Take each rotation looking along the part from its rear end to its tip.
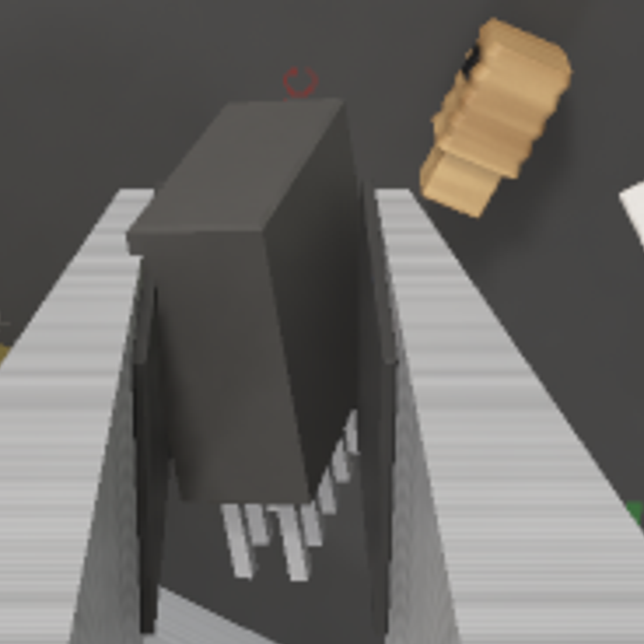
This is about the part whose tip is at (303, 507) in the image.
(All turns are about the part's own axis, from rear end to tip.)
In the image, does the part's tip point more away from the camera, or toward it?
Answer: away
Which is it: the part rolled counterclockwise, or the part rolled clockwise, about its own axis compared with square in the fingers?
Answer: clockwise
